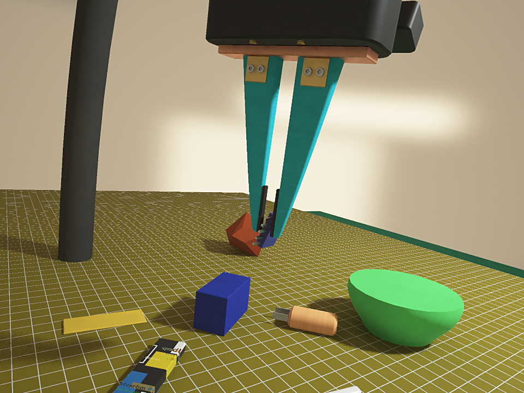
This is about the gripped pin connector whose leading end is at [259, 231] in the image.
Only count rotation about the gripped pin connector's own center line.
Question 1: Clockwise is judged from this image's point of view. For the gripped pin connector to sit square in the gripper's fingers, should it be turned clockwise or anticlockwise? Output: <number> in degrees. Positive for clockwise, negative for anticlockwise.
-15
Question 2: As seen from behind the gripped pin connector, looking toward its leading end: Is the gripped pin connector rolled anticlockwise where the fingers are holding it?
Yes
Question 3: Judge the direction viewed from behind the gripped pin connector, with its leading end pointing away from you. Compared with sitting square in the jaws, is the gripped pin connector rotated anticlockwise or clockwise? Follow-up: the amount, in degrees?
15 deg anticlockwise
